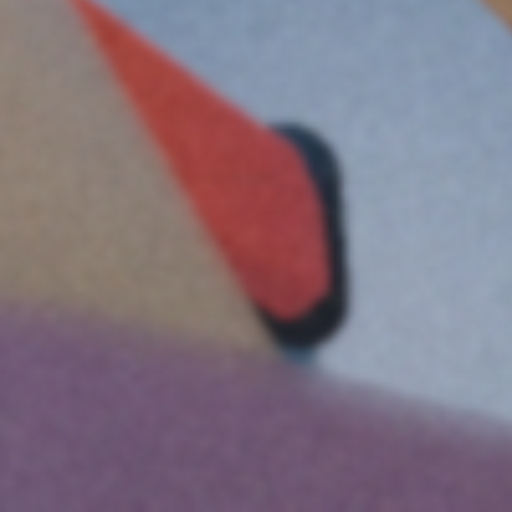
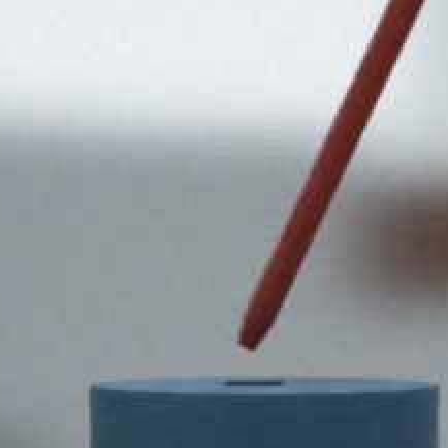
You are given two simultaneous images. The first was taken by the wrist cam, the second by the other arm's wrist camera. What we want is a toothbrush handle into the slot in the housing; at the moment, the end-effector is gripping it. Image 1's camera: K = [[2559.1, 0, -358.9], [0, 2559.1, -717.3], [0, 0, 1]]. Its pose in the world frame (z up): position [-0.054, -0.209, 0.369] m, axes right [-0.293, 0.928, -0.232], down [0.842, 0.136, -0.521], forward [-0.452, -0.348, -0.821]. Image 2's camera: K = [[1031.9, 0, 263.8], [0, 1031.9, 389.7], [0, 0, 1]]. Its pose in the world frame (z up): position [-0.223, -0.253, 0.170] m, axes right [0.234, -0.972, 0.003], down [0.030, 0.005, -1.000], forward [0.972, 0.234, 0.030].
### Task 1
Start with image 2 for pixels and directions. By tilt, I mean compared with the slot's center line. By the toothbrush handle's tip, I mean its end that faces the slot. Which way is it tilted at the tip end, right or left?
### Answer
left
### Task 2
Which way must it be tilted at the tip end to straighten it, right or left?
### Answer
right
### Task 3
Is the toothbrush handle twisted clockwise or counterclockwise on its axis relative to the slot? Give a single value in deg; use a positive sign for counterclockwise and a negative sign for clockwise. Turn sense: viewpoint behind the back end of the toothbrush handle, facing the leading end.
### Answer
4
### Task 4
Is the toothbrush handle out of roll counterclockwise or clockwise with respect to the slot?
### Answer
Counterclockwise
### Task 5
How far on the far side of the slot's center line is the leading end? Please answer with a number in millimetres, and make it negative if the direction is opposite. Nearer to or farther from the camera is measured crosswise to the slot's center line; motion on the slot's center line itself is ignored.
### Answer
2
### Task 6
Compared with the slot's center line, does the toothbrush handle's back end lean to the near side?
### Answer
Yes
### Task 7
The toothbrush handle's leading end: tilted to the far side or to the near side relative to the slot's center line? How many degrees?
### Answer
3° to the far side
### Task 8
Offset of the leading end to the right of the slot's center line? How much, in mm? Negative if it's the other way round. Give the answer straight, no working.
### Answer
-1
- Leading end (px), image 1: (308, 245)
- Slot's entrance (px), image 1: (290, 233)
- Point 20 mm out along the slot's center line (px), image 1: (282, 139)
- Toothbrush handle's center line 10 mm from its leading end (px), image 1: (239, 197)
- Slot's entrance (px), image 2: (254, 383)
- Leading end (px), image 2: (245, 346)
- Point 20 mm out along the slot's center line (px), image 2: (254, 227)
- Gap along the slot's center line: 5 mm
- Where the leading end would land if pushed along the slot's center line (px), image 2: (245, 382)
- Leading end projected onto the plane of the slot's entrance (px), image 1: (310, 266)
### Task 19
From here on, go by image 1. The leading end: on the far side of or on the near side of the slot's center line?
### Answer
Near side
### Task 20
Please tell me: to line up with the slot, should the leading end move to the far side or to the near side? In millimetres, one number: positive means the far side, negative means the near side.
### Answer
2
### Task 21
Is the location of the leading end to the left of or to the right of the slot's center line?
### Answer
Right
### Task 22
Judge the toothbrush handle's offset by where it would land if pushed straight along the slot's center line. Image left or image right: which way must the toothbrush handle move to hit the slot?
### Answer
Image left
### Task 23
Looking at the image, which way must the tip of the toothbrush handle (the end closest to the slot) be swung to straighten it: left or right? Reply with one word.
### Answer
left
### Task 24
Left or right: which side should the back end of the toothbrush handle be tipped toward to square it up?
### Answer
Right
